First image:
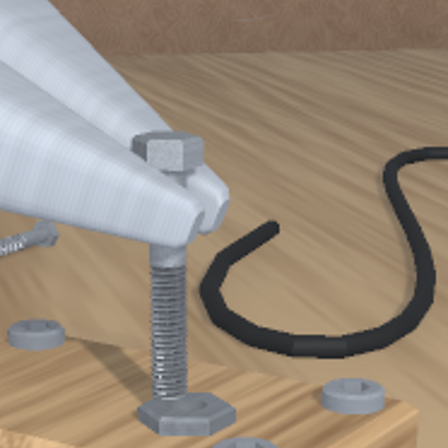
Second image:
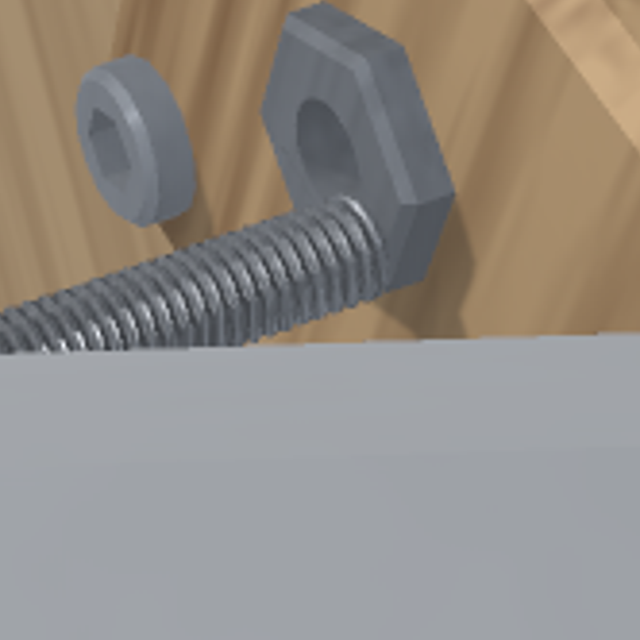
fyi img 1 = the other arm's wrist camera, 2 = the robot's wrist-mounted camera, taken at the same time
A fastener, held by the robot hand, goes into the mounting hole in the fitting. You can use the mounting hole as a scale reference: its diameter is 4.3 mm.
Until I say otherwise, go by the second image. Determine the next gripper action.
Move the fastener 3.3 mm toward the top of the picture. Then guide it straight in.
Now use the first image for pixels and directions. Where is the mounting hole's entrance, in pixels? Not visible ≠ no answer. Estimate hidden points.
(186, 404)
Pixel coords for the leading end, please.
(169, 394)
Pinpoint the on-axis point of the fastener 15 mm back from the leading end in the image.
(168, 256)
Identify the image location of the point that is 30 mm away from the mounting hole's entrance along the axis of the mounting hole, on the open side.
(185, 112)
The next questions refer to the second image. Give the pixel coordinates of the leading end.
(360, 245)
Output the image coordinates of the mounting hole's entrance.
(327, 155)
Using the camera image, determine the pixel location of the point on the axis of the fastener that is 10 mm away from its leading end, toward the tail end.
(105, 334)
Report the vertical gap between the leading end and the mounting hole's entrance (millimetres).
0.2
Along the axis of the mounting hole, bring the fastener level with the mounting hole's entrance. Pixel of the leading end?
(364, 244)
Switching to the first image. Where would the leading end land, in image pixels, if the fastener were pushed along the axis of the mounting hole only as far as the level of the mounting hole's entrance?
(169, 396)
